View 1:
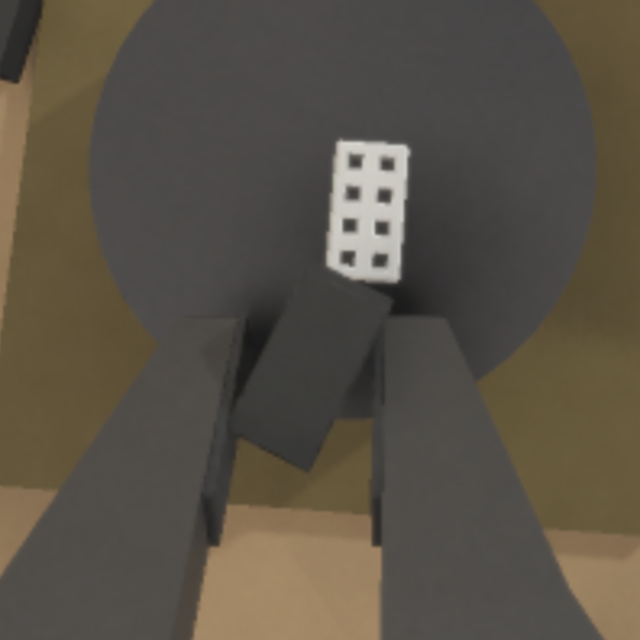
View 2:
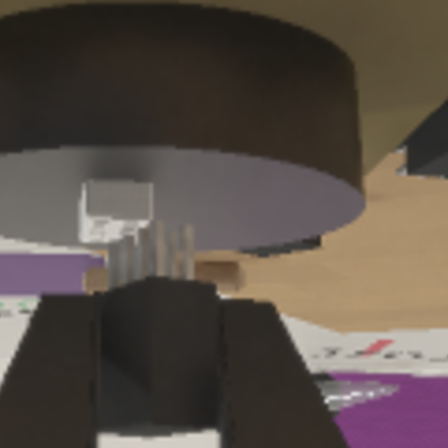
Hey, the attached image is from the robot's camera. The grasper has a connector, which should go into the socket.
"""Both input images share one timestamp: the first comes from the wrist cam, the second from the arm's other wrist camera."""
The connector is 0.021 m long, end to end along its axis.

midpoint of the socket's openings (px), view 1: [367, 210]
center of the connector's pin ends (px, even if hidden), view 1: [326, 343]
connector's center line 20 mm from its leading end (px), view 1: [308, 367]
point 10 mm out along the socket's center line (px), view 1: [364, 206]
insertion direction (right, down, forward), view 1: [0.00, 0.15, 0.99]
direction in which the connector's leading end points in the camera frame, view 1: [0.01, 0.13, 0.99]
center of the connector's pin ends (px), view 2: [149, 234]
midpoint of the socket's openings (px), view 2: [113, 232]
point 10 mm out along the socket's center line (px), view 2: [112, 314]
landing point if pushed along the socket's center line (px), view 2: [149, 207]
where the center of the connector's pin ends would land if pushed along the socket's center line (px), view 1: [328, 341]
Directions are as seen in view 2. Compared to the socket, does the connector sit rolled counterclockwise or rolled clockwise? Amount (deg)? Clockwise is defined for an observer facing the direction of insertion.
clockwise, 22.5 degrees
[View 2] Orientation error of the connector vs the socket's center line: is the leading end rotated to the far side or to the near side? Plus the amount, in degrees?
far side, 1.1 degrees
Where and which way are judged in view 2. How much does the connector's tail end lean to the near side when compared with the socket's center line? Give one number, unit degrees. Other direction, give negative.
1.1
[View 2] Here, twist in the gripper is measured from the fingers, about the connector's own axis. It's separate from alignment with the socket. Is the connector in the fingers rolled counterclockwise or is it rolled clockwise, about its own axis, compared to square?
clockwise
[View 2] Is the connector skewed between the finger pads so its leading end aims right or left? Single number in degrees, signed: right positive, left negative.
-0.5
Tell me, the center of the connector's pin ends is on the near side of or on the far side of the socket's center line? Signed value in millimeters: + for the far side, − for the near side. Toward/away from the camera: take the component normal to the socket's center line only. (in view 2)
-13.8
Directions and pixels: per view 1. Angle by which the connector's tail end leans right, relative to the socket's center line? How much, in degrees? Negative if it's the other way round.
-0.6
